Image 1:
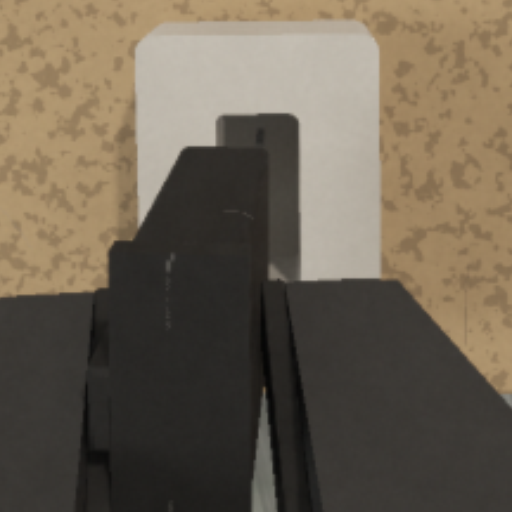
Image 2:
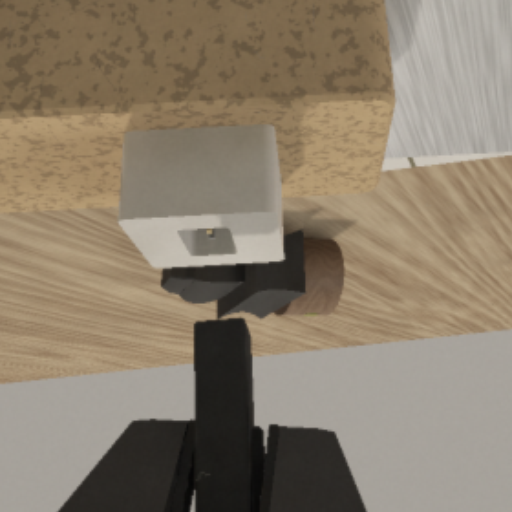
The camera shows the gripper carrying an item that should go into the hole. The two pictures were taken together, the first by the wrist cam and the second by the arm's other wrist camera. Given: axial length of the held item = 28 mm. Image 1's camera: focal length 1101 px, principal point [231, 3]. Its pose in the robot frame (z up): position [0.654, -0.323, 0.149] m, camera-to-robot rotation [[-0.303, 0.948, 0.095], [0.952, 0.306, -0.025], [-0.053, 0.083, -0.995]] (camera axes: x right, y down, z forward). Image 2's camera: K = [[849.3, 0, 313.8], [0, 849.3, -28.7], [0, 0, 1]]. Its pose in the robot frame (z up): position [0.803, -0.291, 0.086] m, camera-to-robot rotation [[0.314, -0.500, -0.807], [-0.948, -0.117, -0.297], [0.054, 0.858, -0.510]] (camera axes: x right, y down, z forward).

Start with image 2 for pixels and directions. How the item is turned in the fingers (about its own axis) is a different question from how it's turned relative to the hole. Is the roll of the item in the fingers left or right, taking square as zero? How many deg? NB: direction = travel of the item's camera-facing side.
right, 2°
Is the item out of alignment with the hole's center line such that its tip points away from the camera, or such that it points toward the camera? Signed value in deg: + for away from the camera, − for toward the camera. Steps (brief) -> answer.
If it were straight, the item would be seen about 82° from end-on
It's seen about 81° from end-on
Its back end leans 82 - 81 = 1° toward the camera, so its tip points away from the camera
So: +1
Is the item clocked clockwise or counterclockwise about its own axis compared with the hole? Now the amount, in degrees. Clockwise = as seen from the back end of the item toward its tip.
clockwise, 1°
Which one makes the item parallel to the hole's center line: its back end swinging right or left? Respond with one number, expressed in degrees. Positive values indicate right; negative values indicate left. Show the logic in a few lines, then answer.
Tip at [224, 328]
20 mm back along its center line: [228, 498]
If it were straight, that would be at [224, 498]
The difference has a component of 3.9 px right
At about 7.99 px/mm, that's 3.9 / 7.99 = 0.5 mm
Its back end leans asin(0.5 / 20) = 1° that way, so its tip points left
So: -1
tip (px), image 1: [225, 246]
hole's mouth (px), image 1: [258, 205]
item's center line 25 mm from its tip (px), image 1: [185, 393]
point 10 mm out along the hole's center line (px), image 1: [254, 239]
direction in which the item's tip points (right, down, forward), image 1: [0.08, -0.10, 0.99]
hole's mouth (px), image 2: [209, 242]
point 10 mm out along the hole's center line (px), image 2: [208, 316]
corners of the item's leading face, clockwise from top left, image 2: [193, 321], [244, 316], [251, 335], [205, 339]
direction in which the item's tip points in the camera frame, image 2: [-0.08, -0.85, 0.52]
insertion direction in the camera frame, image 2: [-0.05, -0.86, 0.51]
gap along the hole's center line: 11.8 mm
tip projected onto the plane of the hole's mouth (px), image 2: [224, 241]
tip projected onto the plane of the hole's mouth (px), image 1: [233, 205]
